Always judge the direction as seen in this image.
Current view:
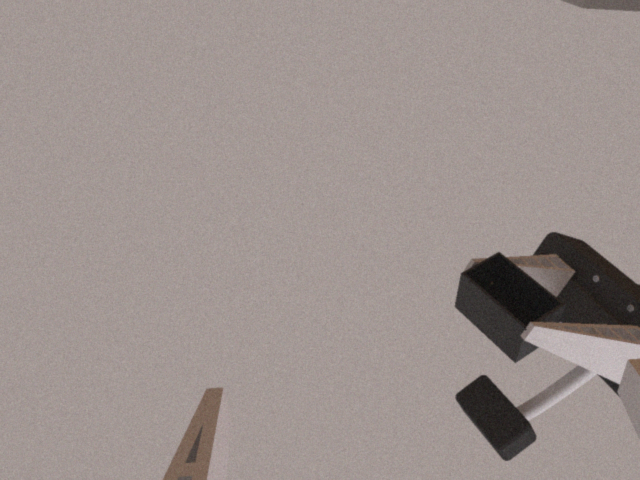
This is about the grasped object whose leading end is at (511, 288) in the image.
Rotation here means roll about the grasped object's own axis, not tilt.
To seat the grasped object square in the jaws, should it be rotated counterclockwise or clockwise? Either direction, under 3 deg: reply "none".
clockwise
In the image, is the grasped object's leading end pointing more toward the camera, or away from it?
toward
